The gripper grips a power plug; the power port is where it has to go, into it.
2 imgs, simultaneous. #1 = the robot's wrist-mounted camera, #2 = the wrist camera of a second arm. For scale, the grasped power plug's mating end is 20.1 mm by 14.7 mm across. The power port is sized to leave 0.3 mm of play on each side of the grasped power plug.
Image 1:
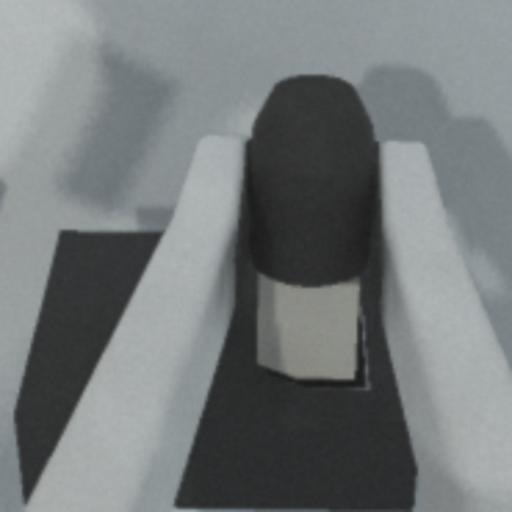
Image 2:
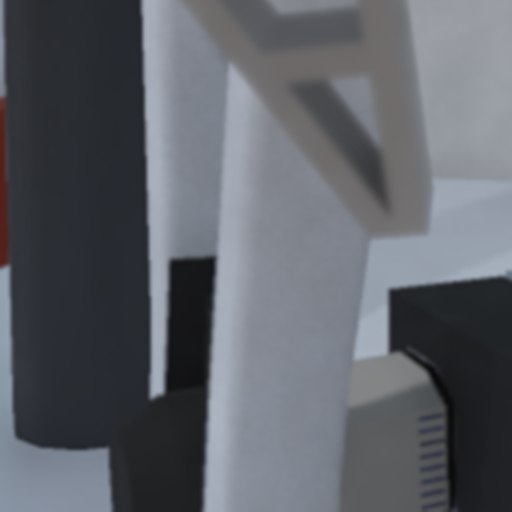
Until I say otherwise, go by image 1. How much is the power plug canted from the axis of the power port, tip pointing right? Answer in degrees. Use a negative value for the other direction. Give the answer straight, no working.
0.1
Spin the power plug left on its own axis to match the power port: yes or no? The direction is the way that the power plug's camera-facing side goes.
No
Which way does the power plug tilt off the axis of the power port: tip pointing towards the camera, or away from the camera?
Towards
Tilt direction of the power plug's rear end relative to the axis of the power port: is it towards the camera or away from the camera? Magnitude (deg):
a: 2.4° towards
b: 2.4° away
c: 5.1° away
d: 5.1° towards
b
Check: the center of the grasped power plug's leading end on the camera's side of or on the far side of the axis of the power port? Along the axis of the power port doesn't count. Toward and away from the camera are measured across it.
Camera's side
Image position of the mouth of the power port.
(315, 346)
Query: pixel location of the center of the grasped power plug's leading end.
(306, 340)
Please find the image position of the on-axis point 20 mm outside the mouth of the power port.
(319, 240)
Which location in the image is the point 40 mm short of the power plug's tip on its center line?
(313, 108)
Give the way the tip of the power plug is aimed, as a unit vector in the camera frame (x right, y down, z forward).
[0.00, 0.87, 0.50]
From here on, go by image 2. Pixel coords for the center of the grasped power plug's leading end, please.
(425, 439)
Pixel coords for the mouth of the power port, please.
(432, 438)
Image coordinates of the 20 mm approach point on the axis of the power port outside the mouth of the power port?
(293, 460)
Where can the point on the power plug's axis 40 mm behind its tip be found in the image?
(133, 497)
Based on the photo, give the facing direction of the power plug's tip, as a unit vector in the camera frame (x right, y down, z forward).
[0.92, -0.08, 0.39]
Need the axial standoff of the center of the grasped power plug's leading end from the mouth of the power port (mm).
1.6 mm
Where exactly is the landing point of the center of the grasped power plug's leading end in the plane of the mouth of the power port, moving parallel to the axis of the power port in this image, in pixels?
(436, 437)
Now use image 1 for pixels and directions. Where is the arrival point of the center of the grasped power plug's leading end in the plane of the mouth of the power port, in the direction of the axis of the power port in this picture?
(306, 348)
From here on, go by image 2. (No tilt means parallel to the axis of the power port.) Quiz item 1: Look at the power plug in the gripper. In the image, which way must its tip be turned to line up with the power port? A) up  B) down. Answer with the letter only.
B
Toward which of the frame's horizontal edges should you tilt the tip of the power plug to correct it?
Toward the bottom edge
